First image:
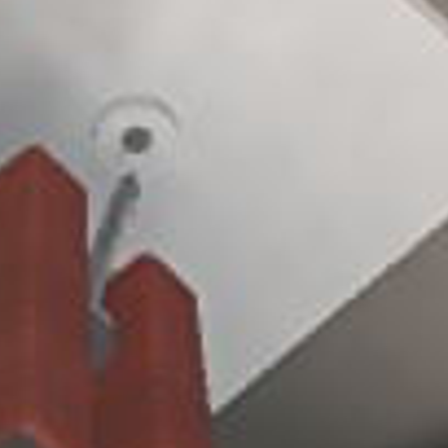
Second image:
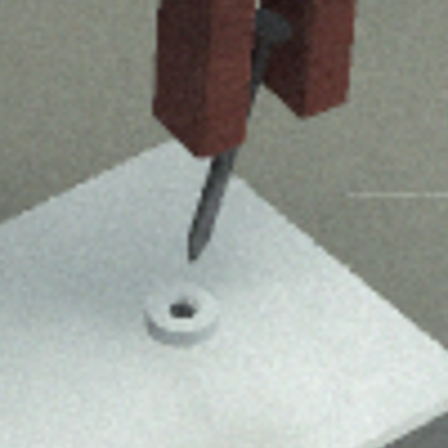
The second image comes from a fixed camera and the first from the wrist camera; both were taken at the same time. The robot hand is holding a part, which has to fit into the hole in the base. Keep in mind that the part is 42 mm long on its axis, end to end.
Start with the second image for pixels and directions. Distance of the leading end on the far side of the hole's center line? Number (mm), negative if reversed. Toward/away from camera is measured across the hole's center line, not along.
0.8

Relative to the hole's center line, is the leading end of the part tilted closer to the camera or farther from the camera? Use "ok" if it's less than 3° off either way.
Closer

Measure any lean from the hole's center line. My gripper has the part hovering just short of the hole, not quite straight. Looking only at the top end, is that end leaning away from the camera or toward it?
Away from the camera.

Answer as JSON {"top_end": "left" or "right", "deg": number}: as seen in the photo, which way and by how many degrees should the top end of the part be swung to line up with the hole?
{"top_end": "left", "deg": 12}

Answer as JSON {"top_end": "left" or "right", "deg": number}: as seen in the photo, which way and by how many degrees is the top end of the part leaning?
{"top_end": "right", "deg": 12}

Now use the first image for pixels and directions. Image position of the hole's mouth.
(136, 143)

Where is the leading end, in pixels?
(132, 173)

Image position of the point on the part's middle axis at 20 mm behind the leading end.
(108, 243)

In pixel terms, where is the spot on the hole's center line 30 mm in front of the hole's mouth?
(148, 292)

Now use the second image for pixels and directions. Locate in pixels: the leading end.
(191, 263)

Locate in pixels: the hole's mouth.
(181, 307)

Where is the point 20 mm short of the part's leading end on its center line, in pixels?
(226, 151)

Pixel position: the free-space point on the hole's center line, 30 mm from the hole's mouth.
(191, 153)

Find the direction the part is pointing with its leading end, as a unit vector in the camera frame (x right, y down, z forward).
[-0.17, 0.79, 0.60]

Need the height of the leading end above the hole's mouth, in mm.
8.1

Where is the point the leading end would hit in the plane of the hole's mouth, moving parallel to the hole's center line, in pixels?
(188, 303)

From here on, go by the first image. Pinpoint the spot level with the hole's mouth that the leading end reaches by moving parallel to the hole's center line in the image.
(129, 137)

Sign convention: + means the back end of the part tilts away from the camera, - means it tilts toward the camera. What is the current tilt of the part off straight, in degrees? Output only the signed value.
-11

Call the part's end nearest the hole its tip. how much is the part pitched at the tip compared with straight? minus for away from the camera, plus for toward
-11°
